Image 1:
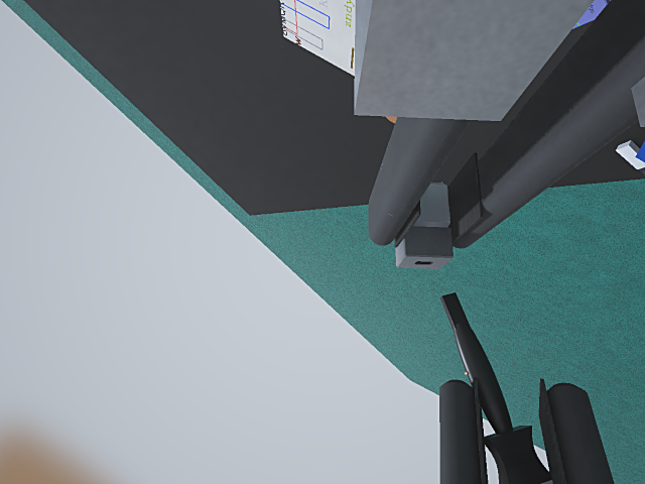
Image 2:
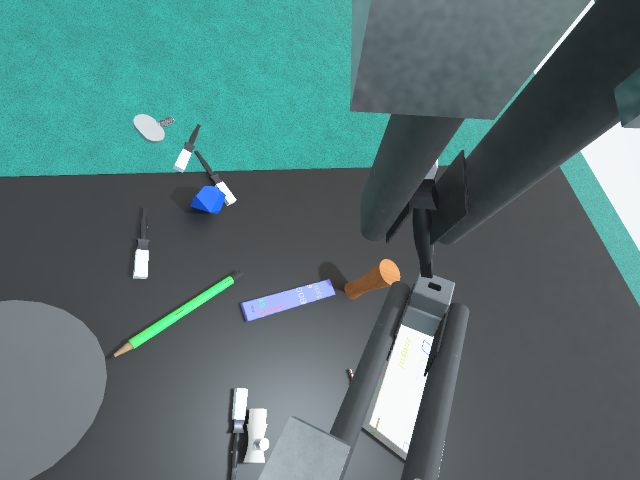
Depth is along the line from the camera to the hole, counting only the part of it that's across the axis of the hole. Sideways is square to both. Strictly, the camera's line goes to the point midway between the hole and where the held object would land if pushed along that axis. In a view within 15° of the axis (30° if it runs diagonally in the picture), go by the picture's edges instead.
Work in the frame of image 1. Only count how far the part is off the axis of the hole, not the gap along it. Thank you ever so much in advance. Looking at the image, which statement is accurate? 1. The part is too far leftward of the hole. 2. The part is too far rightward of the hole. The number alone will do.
2

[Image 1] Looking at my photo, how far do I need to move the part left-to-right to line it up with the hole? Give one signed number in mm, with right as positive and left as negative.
-6 mm

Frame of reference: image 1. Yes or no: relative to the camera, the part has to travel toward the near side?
No

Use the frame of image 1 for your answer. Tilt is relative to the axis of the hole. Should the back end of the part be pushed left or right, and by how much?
Left, 17.4°

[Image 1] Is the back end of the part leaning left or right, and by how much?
Right, 17.4°
